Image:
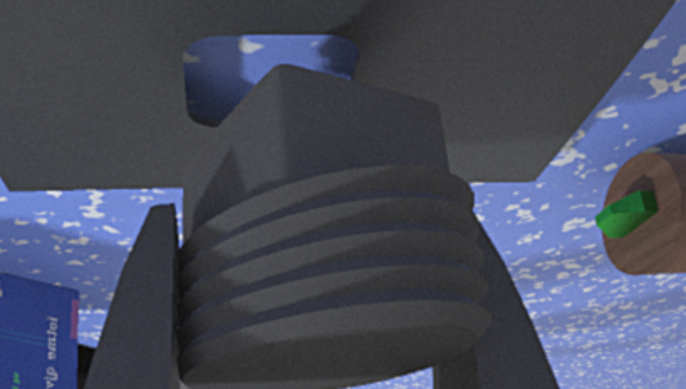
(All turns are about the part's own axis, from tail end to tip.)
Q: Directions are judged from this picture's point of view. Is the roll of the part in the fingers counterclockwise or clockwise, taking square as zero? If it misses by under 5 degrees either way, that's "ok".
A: clockwise
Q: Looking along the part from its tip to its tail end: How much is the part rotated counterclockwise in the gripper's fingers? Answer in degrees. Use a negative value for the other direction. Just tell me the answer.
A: 24
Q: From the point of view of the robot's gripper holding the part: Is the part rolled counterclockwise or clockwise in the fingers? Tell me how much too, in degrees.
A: clockwise, 24 degrees
